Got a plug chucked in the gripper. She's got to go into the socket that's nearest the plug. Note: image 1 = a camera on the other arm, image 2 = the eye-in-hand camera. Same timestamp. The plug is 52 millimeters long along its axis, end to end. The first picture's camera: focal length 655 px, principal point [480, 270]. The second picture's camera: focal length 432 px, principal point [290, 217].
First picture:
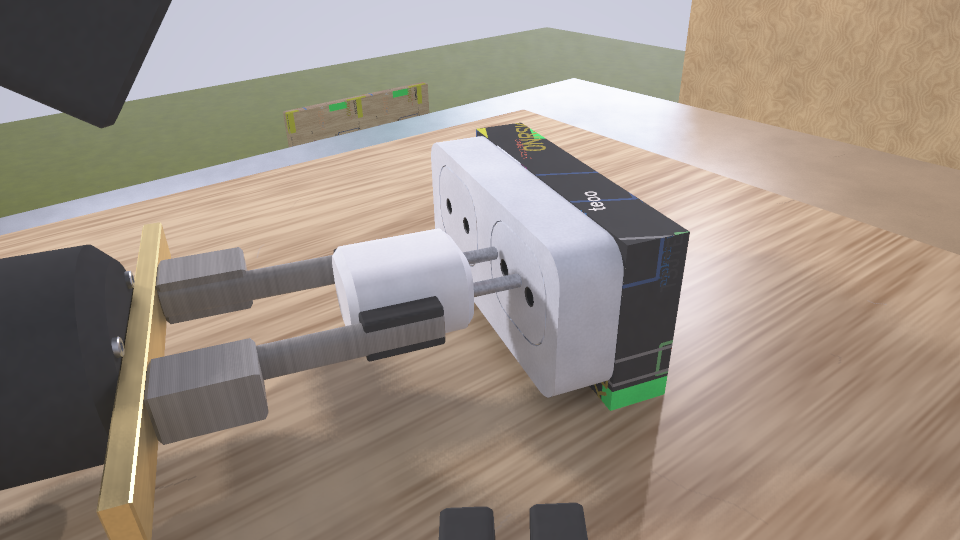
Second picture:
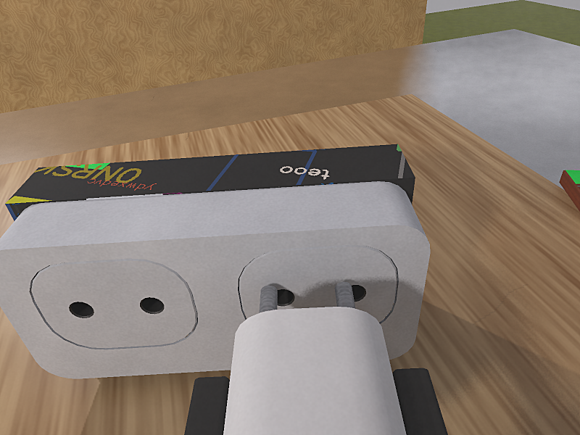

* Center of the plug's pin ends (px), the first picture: [507, 265]
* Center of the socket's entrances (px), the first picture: [516, 282]
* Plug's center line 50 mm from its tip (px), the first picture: [349, 298]
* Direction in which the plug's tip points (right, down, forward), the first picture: [0.94, -0.19, 0.30]
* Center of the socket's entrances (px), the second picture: [318, 295]
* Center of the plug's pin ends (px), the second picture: [306, 288]
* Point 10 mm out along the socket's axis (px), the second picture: [321, 325]
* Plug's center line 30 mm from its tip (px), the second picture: [311, 395]
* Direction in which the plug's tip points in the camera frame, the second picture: [-0.01, -0.58, 0.81]
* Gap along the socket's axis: 1.6 mm
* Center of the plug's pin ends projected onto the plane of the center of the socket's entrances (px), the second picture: [305, 284]
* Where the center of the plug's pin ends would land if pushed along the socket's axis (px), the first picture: [512, 264]
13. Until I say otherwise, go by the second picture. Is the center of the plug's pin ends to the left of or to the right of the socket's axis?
Left
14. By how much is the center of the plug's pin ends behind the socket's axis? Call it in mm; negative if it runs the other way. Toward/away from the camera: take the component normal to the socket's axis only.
-4.7
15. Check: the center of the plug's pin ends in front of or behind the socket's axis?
In front
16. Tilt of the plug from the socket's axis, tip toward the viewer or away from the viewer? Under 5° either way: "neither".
neither
